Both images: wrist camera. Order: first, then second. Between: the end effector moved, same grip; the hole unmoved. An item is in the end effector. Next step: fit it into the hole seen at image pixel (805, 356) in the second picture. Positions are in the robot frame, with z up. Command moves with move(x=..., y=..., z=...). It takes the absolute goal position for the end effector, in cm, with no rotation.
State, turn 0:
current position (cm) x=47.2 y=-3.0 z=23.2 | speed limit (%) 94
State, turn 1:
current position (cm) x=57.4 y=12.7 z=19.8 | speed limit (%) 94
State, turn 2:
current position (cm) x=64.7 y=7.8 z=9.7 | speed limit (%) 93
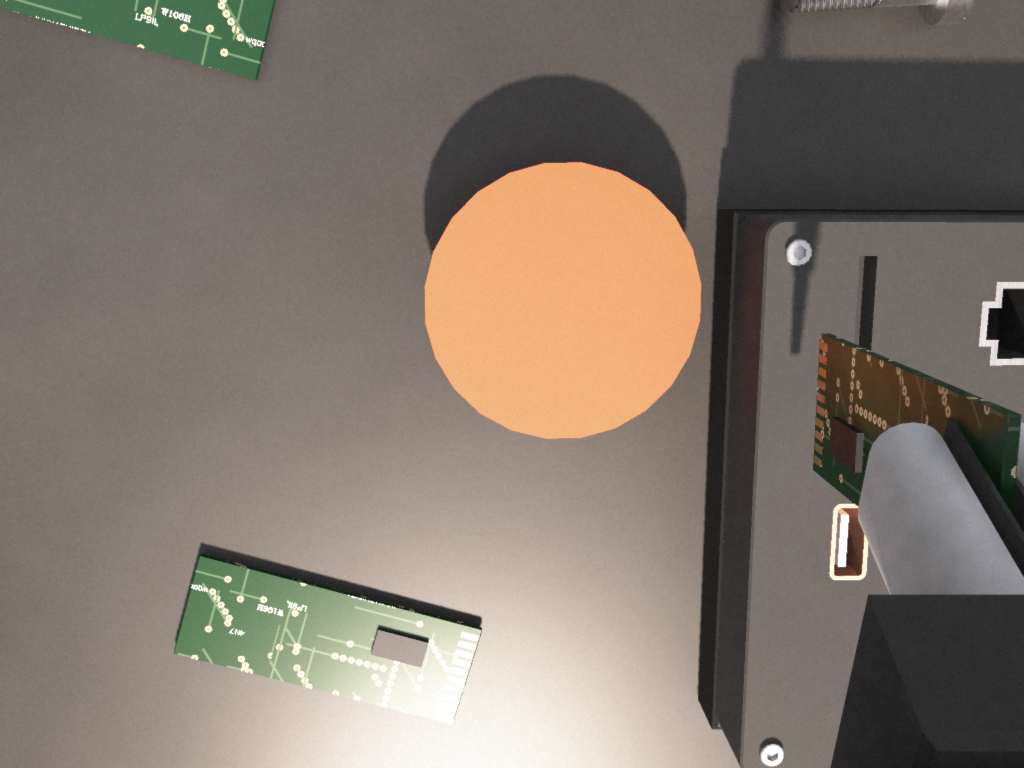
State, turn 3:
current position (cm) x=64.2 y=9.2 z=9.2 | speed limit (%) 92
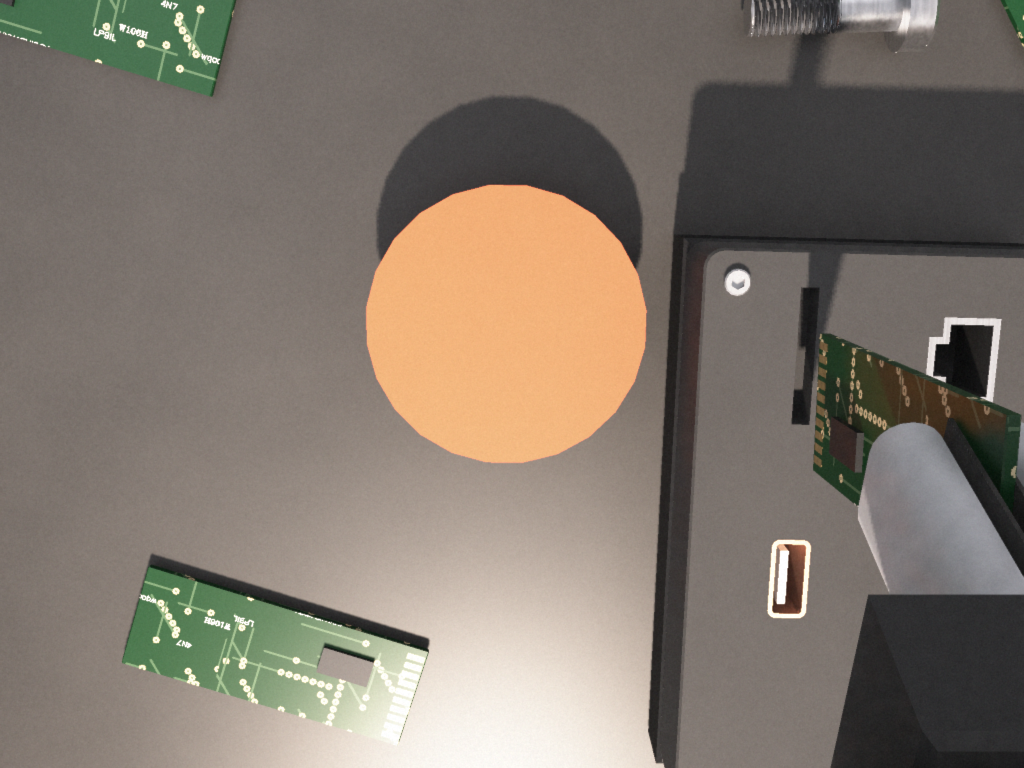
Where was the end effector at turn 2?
x=64.7 y=7.8 z=9.7
